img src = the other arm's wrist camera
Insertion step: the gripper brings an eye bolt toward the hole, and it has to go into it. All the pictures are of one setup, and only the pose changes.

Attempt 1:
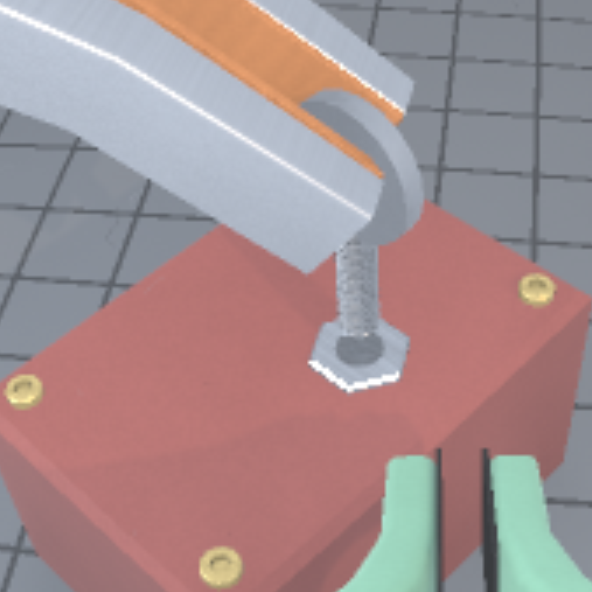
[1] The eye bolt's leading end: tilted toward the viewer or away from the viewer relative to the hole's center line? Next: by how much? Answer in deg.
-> 0°

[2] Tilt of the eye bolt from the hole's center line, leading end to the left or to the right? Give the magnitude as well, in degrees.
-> 0°

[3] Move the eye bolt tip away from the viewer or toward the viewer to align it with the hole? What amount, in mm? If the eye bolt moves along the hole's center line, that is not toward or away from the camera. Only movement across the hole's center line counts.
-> 0.0 mm
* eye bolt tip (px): (359, 323)
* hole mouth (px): (359, 348)
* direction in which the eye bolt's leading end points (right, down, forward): [0.04, 0.69, 0.72]

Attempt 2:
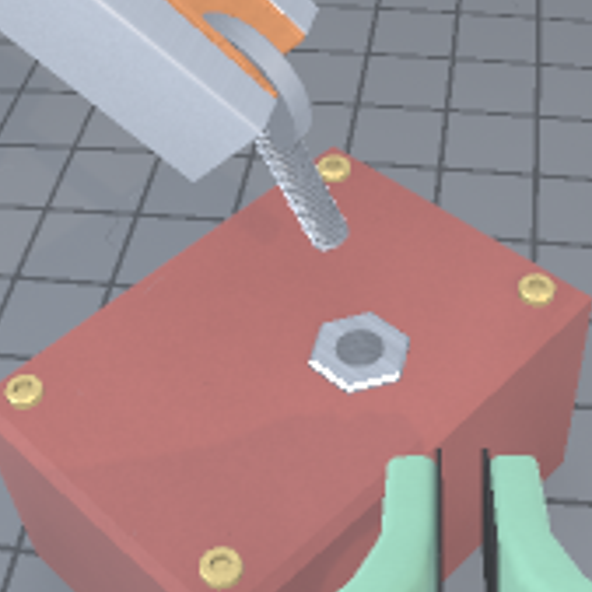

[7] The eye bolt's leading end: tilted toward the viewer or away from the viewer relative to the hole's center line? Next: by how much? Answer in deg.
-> 4° toward

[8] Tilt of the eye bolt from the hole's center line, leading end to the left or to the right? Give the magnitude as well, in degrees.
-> 20° right

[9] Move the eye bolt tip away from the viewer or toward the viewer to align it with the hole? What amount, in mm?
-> 9.8 mm toward
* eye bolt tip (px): (331, 237)
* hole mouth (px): (359, 348)
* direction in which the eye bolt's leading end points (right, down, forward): [0.39, 0.68, 0.62]

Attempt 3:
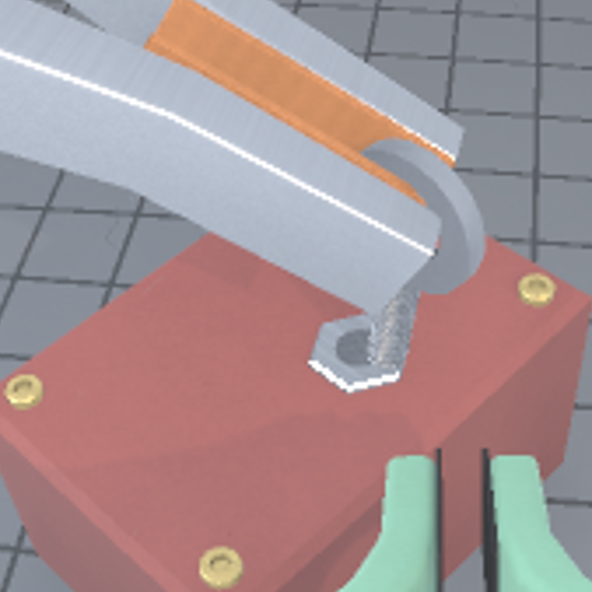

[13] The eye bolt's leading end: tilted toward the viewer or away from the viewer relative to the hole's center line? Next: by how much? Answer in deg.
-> 4° away

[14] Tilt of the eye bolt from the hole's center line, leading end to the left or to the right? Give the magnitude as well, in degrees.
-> 7° left

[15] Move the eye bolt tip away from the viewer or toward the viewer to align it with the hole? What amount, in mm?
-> 1.4 mm away
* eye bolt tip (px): (386, 353)
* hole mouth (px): (359, 348)
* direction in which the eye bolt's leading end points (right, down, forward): [-0.08, 0.63, 0.77]

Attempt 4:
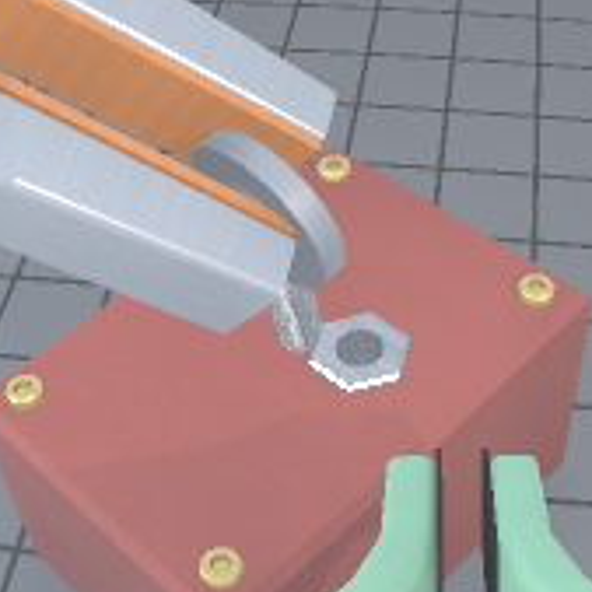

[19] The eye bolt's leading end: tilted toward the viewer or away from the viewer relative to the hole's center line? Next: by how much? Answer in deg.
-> 13° away

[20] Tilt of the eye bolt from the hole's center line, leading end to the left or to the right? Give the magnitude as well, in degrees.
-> 4° right

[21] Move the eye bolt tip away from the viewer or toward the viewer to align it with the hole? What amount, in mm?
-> 7.3 mm away
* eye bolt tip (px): (301, 332)
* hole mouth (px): (359, 348)
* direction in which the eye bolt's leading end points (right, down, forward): [0.11, 0.50, 0.86]

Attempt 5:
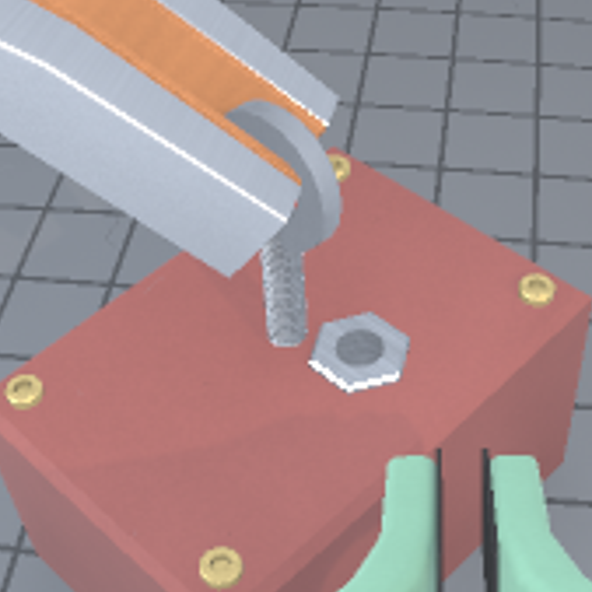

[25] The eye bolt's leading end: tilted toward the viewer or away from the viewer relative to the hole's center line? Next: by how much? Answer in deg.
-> 3° toward

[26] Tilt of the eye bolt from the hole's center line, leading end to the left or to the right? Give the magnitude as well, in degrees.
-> 1° left

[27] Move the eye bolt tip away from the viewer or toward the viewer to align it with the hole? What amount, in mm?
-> 2.1 mm toward
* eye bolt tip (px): (287, 334)
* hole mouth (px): (359, 348)
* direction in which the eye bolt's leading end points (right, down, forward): [0.03, 0.73, 0.69]

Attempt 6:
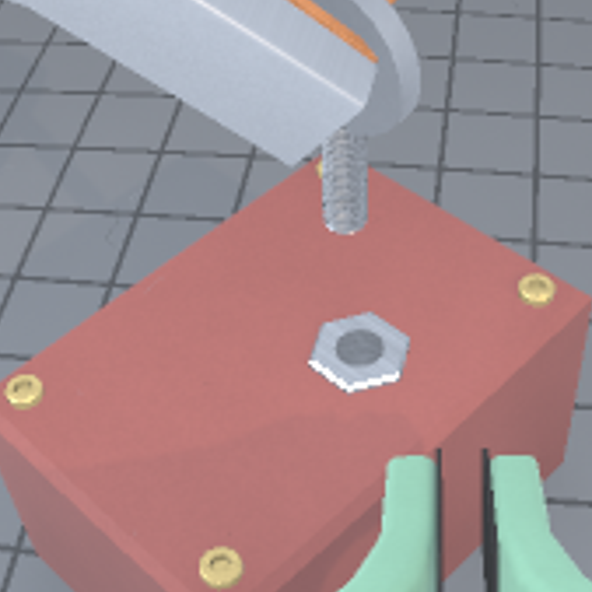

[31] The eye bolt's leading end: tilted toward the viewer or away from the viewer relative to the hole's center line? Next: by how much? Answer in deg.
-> 6° away

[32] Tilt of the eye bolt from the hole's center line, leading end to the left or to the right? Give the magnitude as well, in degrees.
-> 1° left

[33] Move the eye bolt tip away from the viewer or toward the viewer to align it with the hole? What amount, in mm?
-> 0.9 mm toward
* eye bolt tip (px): (345, 218)
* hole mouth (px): (359, 348)
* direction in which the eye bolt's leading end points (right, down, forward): [0.02, 0.61, 0.79]

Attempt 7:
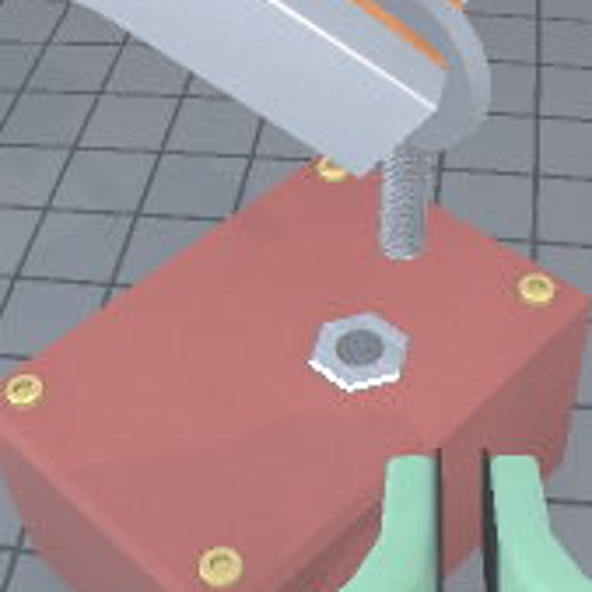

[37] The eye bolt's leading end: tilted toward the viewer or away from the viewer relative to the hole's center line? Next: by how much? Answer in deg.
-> 1° away

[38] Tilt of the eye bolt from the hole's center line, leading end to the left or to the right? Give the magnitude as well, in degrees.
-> 2° left

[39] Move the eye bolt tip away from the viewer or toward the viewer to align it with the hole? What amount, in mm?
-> 2.9 mm away
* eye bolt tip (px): (402, 245)
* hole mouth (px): (359, 348)
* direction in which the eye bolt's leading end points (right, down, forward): [0.01, 0.68, 0.74]

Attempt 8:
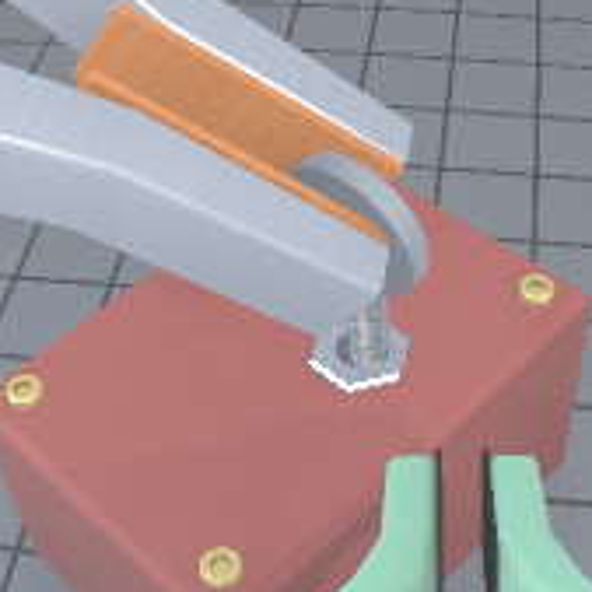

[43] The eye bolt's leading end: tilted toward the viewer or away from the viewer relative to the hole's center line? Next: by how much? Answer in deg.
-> 8° away

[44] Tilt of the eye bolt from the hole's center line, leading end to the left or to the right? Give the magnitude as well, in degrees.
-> 2° right

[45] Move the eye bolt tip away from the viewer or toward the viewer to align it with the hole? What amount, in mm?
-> 1.0 mm away
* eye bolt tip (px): (370, 351)
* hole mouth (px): (359, 348)
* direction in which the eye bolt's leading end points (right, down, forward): [0.08, 0.58, 0.81]
